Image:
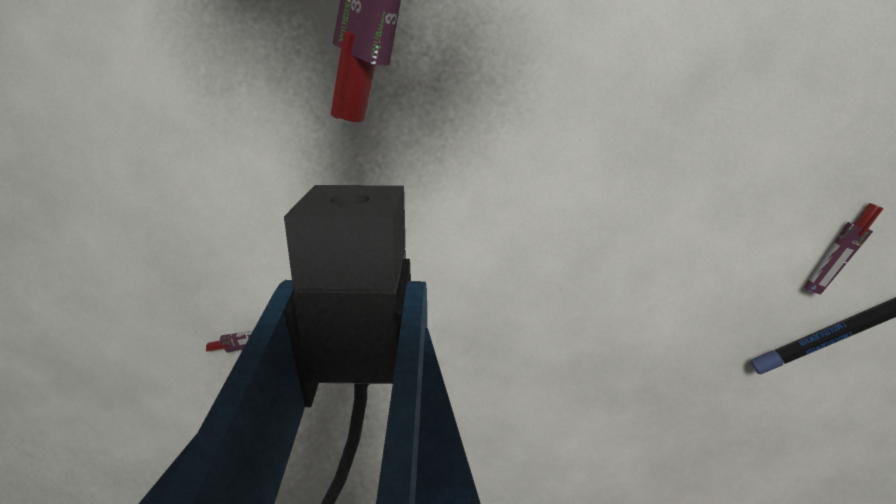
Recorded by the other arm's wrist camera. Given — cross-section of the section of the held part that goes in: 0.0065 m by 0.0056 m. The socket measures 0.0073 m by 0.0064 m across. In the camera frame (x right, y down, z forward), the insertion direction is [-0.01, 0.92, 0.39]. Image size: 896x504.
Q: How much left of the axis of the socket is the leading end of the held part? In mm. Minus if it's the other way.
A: -0.9
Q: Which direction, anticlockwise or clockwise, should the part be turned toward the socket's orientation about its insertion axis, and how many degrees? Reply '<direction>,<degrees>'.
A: anticlockwise,38
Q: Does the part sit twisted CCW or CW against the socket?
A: It sits twisted 38° CW.
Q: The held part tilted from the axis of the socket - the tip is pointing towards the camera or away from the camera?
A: Away
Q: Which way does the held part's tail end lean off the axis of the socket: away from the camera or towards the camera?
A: Towards
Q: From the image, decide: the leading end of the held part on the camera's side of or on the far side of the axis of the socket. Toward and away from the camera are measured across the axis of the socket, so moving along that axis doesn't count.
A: Far side
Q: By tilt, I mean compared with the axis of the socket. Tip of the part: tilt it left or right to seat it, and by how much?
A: Right by 13°
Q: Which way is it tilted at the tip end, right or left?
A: left
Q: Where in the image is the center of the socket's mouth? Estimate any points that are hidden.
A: (350, 199)
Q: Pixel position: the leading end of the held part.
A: (349, 116)
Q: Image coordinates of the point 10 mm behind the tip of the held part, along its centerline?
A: (359, 58)
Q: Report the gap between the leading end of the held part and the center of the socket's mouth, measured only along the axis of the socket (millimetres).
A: 11.8
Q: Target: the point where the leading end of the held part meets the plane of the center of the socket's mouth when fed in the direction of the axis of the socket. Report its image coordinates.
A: (353, 181)
